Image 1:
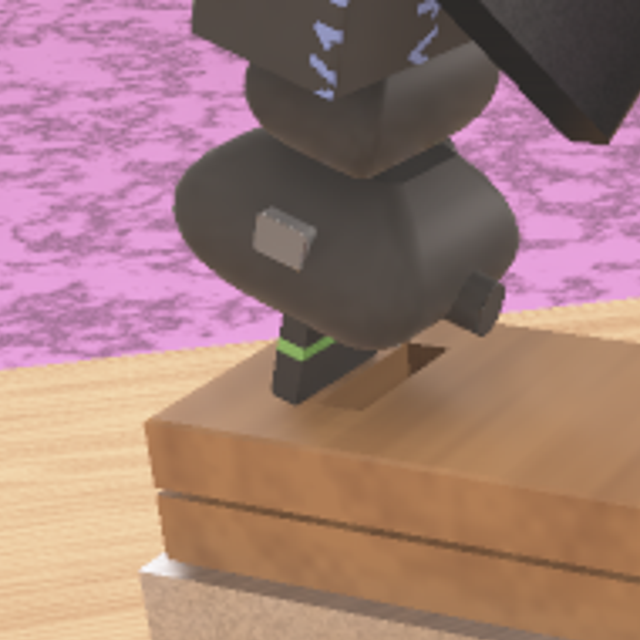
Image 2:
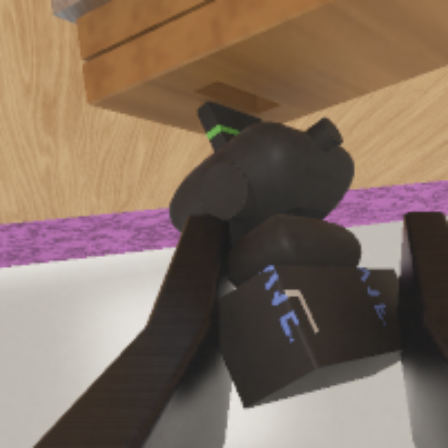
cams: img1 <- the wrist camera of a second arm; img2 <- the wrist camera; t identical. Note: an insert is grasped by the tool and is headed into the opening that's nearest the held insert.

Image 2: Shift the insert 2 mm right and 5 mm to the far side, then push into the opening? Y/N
No. That move goes the wrong way. Tilt the insert's tail end 14° left and 10° to the far side, pivoting on its tip. Shift the insert 2 mm right and 5 mm to the near side. Then guide it straight in.
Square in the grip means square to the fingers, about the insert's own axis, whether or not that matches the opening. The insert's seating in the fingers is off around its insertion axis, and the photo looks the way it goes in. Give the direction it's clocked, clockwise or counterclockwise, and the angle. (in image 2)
counterclockwise, 32°
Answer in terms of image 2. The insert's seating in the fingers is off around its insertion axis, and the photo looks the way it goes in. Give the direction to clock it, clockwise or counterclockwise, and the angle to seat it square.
clockwise, 32°
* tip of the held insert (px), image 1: [325, 374]
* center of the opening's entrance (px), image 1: [385, 375]
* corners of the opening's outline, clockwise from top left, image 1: [316, 403], [406, 342], [450, 348], [362, 411]
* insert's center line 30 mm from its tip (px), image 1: [385, 33]
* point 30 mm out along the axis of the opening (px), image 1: [354, 11]
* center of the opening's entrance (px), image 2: [239, 98]
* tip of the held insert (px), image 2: [230, 114]
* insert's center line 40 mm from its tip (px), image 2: [335, 340]
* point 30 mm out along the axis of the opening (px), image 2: [271, 290]
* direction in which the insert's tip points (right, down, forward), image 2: [-0.41, -0.87, 0.28]
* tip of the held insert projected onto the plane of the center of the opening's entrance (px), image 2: [229, 111]
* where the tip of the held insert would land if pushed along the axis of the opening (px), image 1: [326, 380]
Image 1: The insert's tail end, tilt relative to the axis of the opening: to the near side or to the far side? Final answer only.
near side
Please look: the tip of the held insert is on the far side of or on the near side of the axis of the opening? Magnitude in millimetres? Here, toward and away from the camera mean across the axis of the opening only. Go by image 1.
0 mm
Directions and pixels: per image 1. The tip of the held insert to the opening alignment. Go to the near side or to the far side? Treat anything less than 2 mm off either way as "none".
none
